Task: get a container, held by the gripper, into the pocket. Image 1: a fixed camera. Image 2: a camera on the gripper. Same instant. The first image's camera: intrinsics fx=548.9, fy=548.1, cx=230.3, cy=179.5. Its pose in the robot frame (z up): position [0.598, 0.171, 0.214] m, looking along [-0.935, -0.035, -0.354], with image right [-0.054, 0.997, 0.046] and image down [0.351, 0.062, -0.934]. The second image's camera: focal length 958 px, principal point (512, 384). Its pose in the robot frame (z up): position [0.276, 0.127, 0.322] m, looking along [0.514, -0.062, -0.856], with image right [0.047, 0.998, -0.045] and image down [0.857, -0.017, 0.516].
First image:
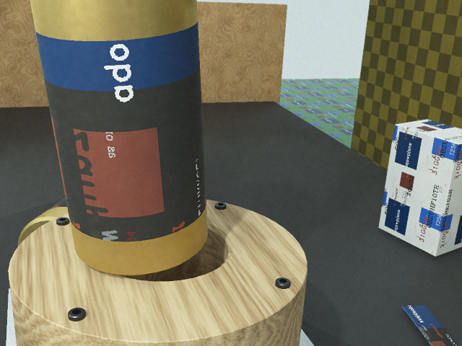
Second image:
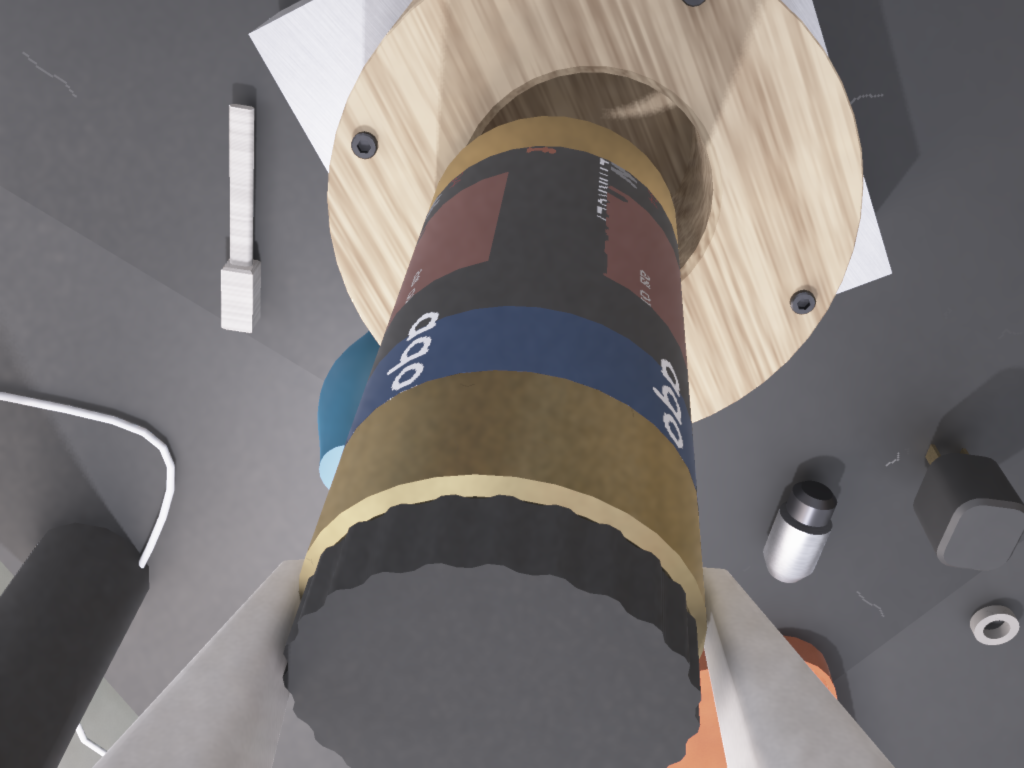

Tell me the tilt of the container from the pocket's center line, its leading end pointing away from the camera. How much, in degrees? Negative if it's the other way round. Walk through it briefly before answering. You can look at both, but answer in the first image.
If it were straight, the container would be seen about 63° from end-on
It's seen about 57° from end-on
Its tail end leans 63 - 57 = 6° nearer to the camera, so its leading end points further from the camera
Final answer: 6
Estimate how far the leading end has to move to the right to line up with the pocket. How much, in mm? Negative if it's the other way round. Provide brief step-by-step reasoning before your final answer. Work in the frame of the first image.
Leading end at (142, 238), pocket at (163, 244)
Gap along the axis ≈ 5.4 mm
Pushed straight in, it lands at (142, 248)
Its miss has a component of 21.0 px to the left
Scale that way ≈ 2.1 px/mm
Offset = 21.0 / 2.1 = 10.0 mm
Final answer: 10.0
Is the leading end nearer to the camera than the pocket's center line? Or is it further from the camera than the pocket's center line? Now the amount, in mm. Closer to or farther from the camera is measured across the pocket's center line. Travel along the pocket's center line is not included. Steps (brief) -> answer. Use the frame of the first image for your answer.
The first image: leading end at (142, 238), pocket at (163, 244)
The second image: leading end at (552, 230), pocket at (588, 201)
Let g be the gap along the axis, d the offset away from the first image's camera, and s the offset to the right in the first image
s ≈ -10.0 mm
In the first image it looks 3.1 mm out along the axis: 0.89 g + 0.46 d + 0.01 s = 3.1
In the second image it looks 6.4 mm out along the axis: 0.35 g - 0.93 d - 0.12 s = 6.4
Solving: g = 5.4 mm, d = -3.5 mm
Final answer: nearer, 3.5 mm
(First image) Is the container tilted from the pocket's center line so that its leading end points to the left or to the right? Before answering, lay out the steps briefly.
Leading end at (142, 238)
50 mm back along its center line: (131, 141)
If it were straight, that would be at (141, 136)
The difference has a component of 9.3 px to the left
At about 2.33 px/mm, that's 9.3 / 2.33 = 4.0 mm
Its tail end leans asin(4.0 / 50) = 5° that way, so its leading end points to the right
Final answer: right
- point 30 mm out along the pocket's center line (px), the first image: (163, 187)
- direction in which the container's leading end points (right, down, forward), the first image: [0.02, 0.89, 0.46]
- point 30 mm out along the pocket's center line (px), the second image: (591, 248)
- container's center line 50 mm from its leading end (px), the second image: (536, 345)
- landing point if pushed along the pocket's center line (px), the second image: (552, 222)
